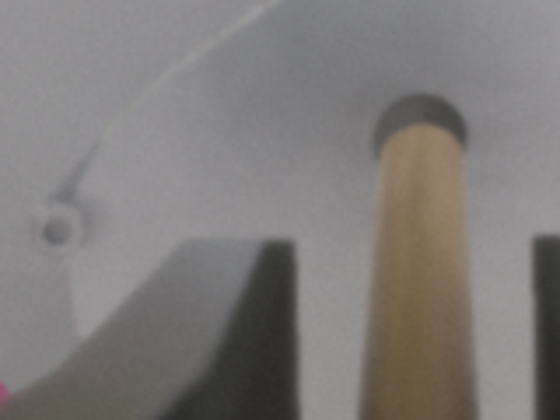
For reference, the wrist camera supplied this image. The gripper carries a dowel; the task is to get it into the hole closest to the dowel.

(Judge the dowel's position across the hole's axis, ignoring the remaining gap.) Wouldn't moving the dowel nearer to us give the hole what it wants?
Yes
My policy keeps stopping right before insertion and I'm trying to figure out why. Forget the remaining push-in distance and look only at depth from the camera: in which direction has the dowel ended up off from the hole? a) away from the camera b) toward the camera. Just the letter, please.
a
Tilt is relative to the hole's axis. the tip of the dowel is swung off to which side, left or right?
right
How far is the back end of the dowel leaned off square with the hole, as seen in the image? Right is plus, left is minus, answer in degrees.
-7°
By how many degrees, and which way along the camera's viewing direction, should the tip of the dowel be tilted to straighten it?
13° away from the camera
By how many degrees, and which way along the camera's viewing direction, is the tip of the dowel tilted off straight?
13° toward the camera
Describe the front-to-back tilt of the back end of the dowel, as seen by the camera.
Leaning away from the camera
